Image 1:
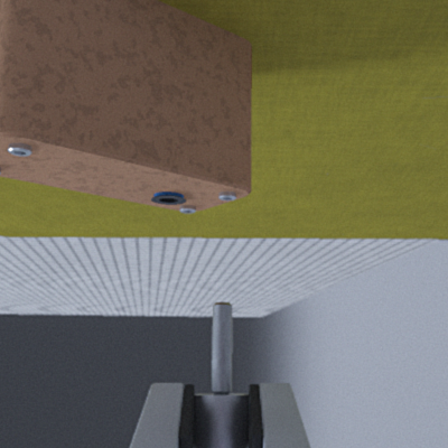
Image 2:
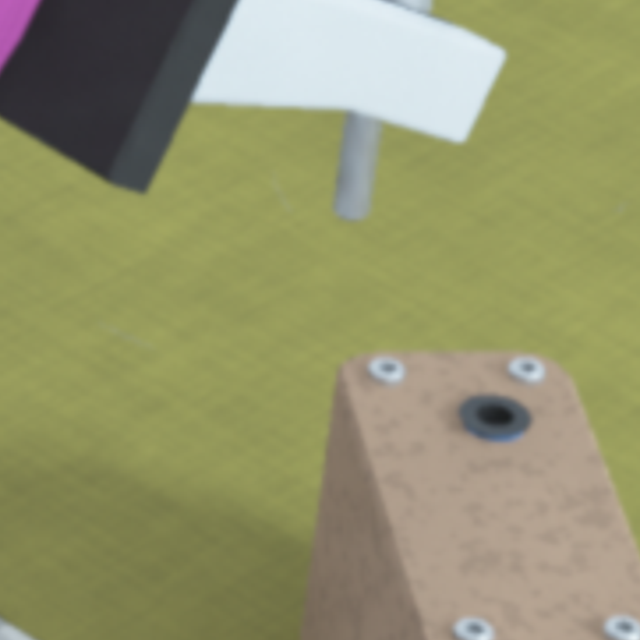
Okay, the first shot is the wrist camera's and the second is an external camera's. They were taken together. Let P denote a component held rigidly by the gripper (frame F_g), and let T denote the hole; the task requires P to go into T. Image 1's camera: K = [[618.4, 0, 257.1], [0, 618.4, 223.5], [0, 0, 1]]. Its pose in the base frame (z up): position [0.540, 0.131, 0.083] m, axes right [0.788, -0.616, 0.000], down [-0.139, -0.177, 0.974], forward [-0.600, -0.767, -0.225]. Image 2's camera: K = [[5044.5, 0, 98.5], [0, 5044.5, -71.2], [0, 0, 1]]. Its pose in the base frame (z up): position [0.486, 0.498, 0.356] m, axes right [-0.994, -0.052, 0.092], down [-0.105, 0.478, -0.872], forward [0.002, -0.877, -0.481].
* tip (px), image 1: (222, 302)
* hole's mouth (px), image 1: (168, 200)
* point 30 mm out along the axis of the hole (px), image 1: (164, 330)
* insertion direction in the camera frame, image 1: [0.00, -0.97, 0.22]
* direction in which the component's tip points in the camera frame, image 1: [0.00, -0.97, 0.22]
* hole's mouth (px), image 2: (495, 415)
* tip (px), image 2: (350, 214)
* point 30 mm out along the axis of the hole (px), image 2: (531, 184)
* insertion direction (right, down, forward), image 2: [-0.09, 0.87, 0.48]
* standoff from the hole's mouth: 25.2 mm
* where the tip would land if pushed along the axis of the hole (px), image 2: (324, 407)
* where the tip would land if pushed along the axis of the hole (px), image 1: (224, 183)

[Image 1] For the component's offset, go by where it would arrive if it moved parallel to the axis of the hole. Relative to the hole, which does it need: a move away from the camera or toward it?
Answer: away

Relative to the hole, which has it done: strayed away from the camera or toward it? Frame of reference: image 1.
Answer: toward
